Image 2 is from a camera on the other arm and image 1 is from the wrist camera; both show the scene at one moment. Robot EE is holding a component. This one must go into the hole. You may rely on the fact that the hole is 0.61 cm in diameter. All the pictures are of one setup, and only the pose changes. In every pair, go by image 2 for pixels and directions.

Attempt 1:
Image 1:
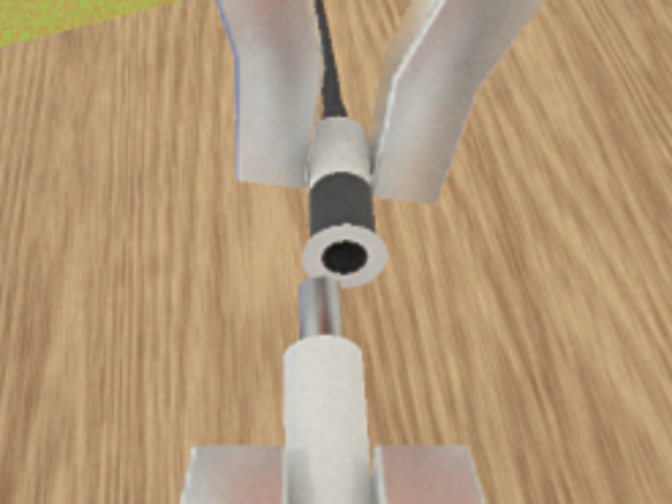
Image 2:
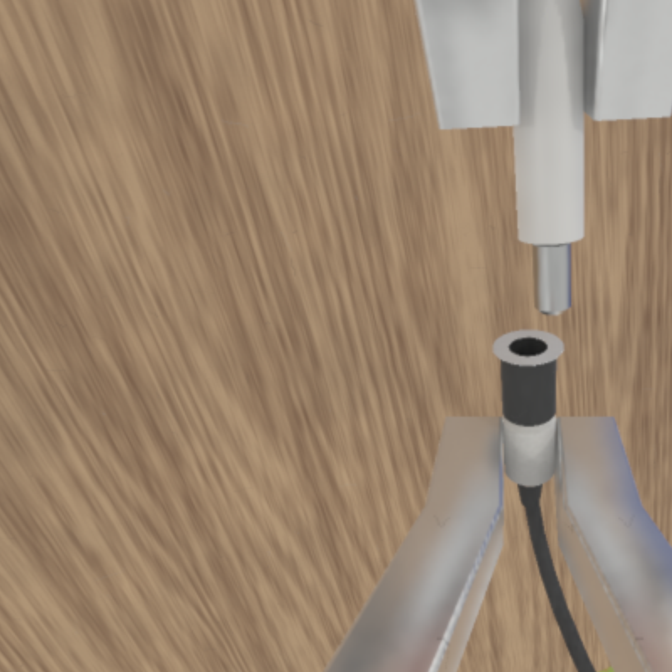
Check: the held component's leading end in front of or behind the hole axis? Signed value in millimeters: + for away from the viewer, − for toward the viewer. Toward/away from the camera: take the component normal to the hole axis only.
-1
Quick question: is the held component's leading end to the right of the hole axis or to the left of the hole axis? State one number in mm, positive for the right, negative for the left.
4
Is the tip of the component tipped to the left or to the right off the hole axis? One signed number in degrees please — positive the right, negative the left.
2
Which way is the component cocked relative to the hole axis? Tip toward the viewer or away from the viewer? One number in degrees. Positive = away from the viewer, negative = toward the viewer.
-7

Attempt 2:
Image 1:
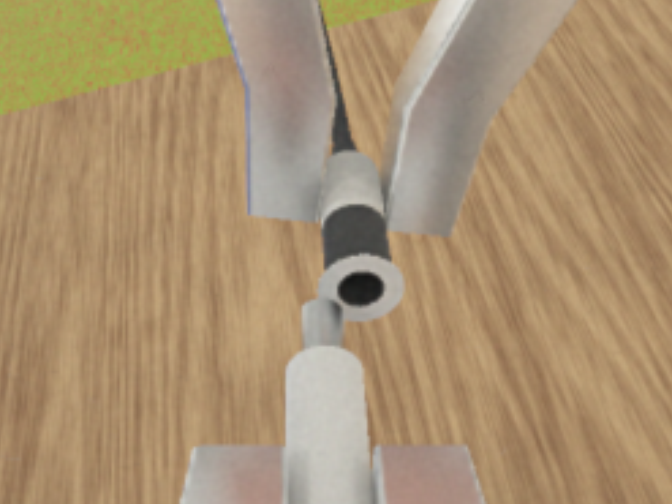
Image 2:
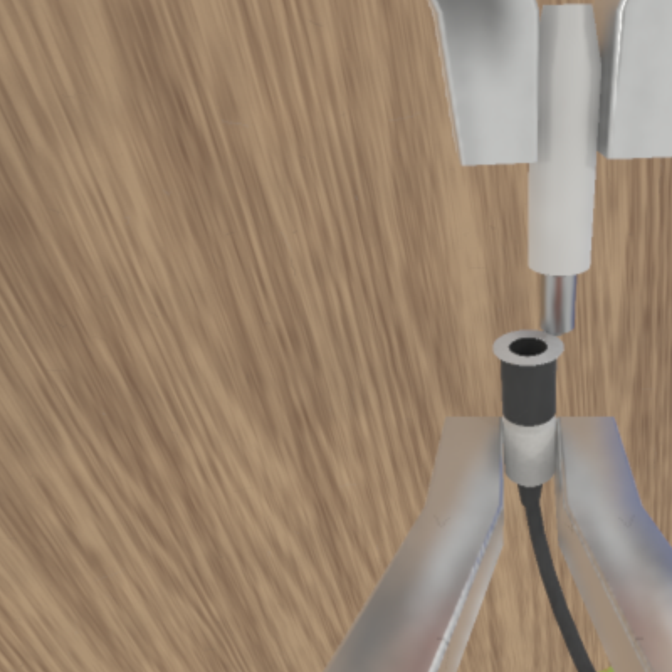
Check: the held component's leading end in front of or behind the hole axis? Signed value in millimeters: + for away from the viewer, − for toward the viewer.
3
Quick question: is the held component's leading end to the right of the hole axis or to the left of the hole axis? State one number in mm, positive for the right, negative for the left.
4
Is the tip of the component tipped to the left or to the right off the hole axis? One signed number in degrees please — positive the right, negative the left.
-1
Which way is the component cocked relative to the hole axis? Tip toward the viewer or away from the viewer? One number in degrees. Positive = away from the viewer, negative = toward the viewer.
-1

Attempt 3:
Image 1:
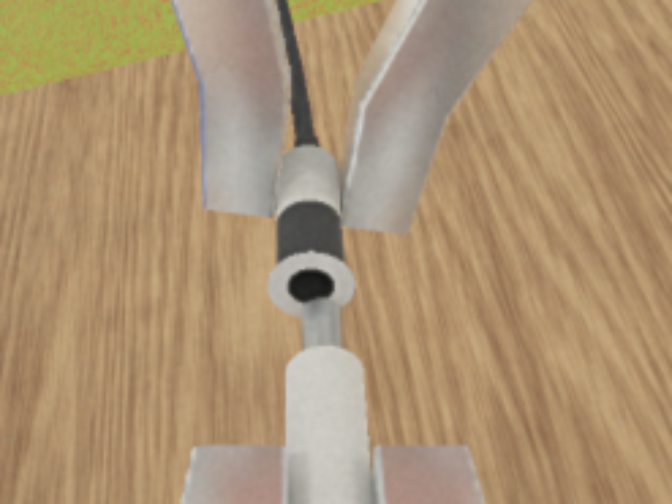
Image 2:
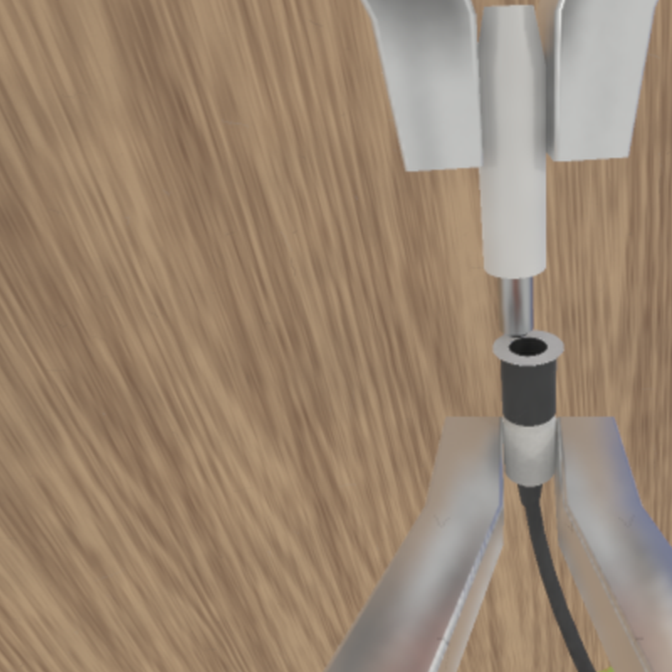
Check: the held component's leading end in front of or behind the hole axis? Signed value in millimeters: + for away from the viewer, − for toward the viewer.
3
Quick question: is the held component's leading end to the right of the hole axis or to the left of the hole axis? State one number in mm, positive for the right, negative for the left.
-2
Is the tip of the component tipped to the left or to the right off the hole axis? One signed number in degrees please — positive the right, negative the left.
0
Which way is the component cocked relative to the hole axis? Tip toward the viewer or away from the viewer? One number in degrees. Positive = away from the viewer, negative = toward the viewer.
0

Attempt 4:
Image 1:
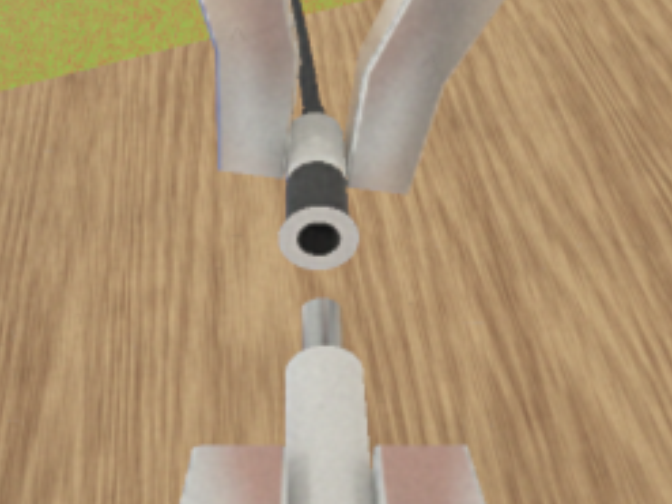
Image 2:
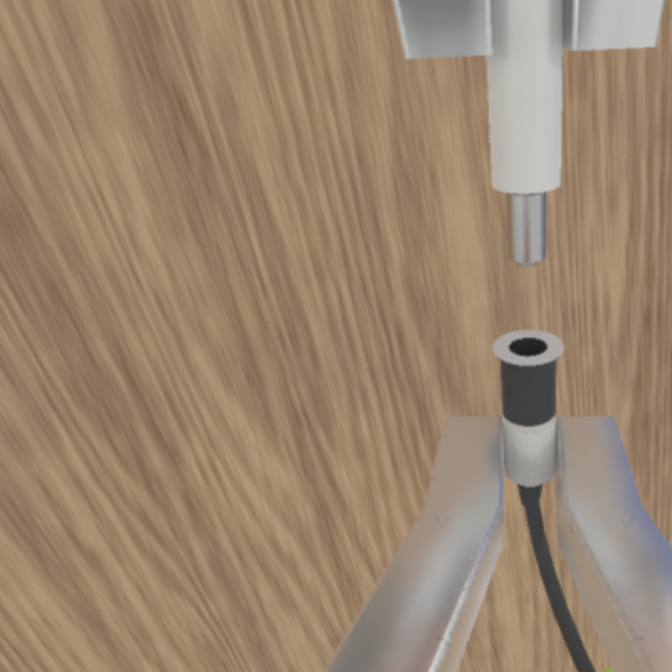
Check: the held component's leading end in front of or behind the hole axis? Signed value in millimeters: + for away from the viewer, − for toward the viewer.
0
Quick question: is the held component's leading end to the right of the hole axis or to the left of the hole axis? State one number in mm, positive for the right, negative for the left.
0
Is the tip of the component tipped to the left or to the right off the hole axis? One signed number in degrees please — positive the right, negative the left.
0
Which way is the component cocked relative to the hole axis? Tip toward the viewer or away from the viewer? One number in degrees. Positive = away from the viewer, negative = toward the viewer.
0

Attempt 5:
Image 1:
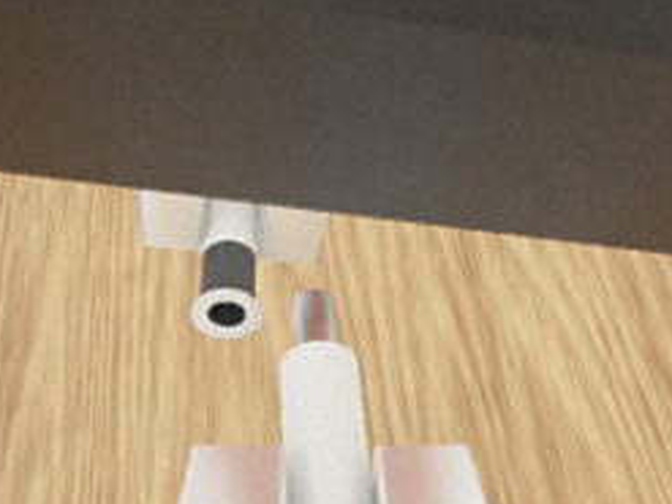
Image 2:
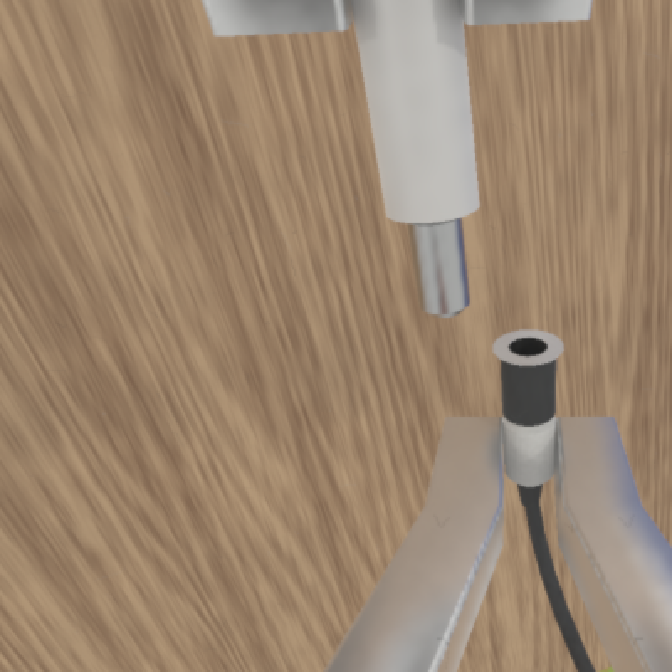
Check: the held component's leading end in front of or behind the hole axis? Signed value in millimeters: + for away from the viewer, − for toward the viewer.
-23
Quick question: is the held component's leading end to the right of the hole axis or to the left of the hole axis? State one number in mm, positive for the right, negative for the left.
-10
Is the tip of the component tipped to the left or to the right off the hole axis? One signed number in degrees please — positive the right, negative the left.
2
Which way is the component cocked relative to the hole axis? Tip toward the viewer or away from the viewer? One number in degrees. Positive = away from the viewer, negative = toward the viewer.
0
